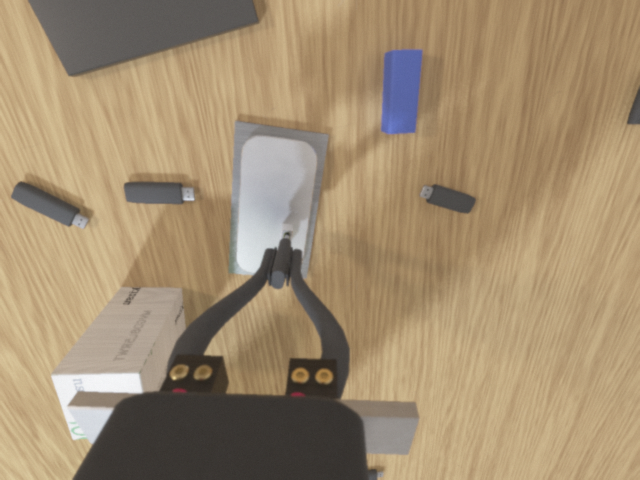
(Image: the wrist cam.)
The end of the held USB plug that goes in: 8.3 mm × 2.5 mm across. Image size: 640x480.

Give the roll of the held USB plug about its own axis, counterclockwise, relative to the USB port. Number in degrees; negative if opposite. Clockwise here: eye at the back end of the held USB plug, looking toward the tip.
0
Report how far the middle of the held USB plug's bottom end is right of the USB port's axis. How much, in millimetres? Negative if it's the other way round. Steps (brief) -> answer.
Tip at (286,240), USB port at (286,239)
Gap along the axis ≈ 2.3 mm
Pushed straight in, it lands at (286,239)
Its miss has a component of 0.0 px right
Scale that way ≈ 1.63 px/mm
Offset = 0.0 / 1.63 = 0.0 mm
Answer: 0.0
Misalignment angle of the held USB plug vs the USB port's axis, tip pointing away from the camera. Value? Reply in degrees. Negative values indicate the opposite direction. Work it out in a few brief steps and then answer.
If it were straight, the held USB plug would be seen about 25° from end-on
It's seen about 33° from end-on
Its back end leans 33 - 25 = 8° away from the camera, so its tip points toward the camera
Answer: -8
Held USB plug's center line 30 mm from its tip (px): (279,270)
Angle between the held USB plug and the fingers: 0 degrees
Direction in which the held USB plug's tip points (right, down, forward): [0.03, -0.52, 0.85]
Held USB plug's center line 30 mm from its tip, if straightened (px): (287,264)
